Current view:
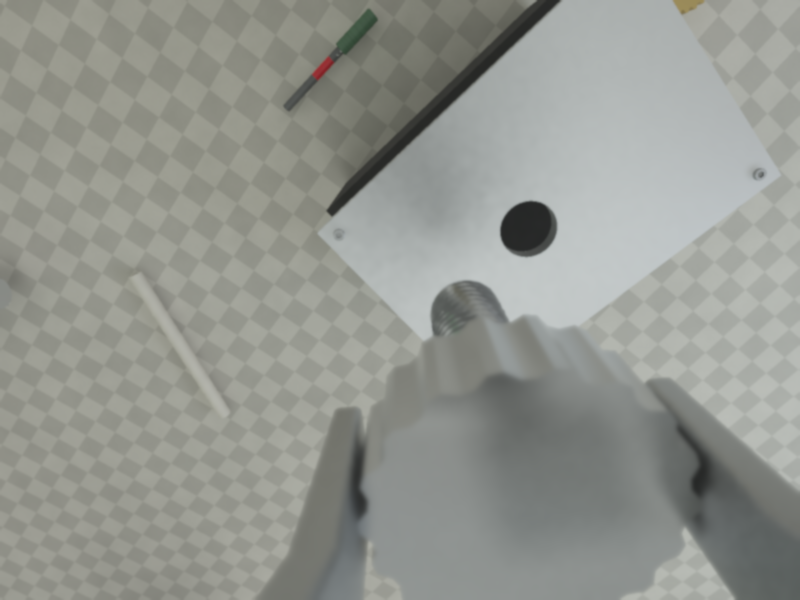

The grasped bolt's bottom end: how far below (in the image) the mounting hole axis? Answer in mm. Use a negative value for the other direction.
12.8

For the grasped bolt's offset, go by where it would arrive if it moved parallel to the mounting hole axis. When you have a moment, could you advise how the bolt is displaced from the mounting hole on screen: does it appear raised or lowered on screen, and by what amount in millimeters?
Lowered, 12.8 mm
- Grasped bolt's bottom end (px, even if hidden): (464, 311)
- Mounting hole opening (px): (528, 229)
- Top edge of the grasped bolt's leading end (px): (466, 281)
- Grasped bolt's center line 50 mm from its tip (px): (497, 417)
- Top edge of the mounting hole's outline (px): (531, 200)
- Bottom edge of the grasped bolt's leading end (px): (463, 340)
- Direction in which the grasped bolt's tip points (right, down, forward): [0.00, -0.37, 0.93]
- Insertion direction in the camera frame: [0.00, -0.36, 0.93]
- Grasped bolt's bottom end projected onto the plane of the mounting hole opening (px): (450, 264)
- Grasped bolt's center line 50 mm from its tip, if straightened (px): (496, 415)
